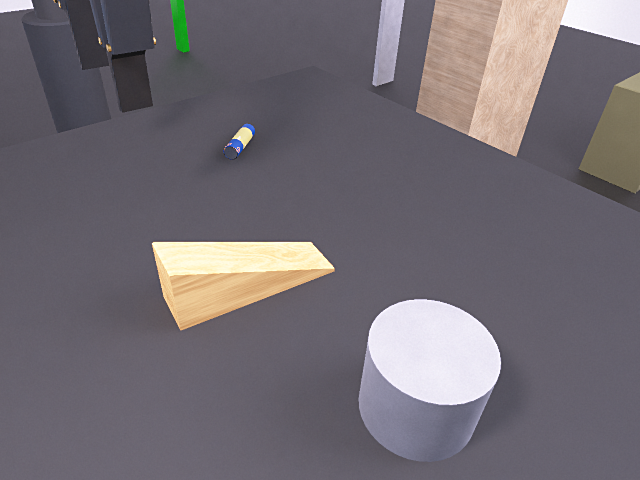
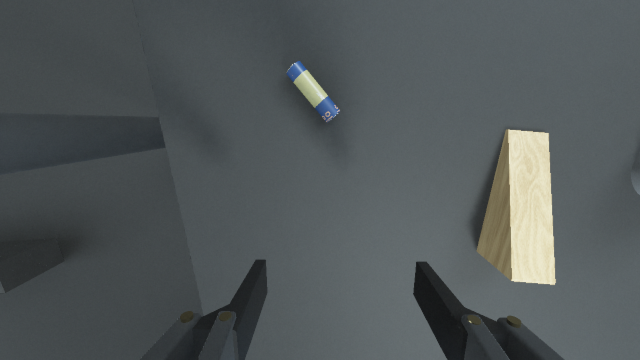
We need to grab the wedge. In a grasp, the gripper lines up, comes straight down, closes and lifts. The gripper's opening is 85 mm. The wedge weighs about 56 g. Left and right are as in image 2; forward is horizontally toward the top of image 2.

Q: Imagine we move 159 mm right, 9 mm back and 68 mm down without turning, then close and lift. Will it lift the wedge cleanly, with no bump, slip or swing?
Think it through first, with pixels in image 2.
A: Open fingertips: (474, 239) and (577, 240)
Their height above the table: 23 mm
Way in: clear.
The fingers overlap it by 19 mm from their tips.
Width at the pads: 33 mm
Once gripped, the pads press on it head-on.
Weight: about 56 g
Center of mass: (517, 219), 16 mm horizontally from the middle of where it's gripped
The pads can hold that.
Answer: Yes
